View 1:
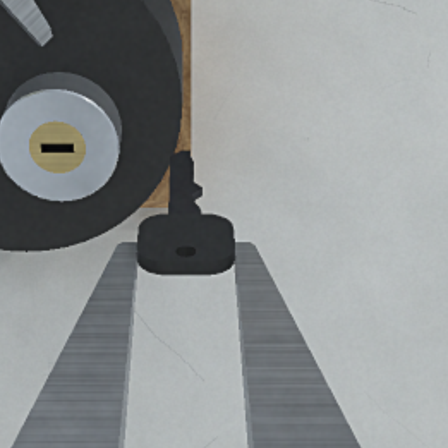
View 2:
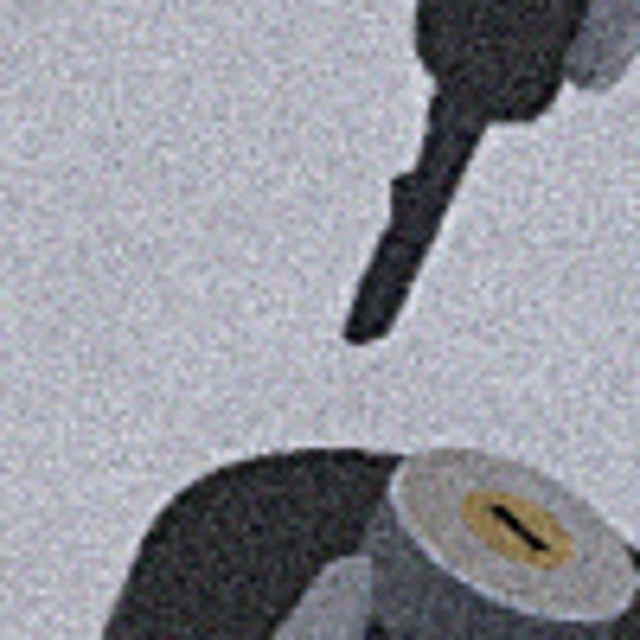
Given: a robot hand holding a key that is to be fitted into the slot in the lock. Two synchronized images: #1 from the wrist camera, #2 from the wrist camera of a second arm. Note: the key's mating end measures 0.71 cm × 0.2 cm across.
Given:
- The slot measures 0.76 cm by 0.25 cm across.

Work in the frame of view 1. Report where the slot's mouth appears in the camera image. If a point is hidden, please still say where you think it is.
[57, 147]

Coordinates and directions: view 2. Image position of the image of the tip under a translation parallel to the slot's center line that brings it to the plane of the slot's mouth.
[342, 360]

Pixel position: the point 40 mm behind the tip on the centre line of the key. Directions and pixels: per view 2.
[501, 16]

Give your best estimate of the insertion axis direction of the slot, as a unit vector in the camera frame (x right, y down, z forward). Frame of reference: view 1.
[0.00, -0.51, 0.86]

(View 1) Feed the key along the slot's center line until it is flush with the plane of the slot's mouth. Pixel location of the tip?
[186, 149]

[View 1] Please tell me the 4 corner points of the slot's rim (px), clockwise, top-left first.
[40, 142], [73, 142], [74, 152], [41, 152]

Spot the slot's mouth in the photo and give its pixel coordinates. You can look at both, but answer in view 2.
[518, 528]

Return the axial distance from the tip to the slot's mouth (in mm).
2.8 mm

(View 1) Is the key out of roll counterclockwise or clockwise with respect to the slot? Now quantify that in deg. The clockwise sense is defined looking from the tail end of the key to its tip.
0.0°

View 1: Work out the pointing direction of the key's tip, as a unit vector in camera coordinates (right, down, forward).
[0.00, -0.51, 0.86]

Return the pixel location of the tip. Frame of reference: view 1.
[186, 154]

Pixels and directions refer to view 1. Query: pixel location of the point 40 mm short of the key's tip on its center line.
[186, 243]

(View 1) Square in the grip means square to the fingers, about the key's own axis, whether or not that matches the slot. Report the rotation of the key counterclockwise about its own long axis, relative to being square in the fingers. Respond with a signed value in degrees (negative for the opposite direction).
0.0

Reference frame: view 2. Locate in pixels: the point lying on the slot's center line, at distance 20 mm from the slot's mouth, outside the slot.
[600, 376]

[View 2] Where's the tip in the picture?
[351, 339]
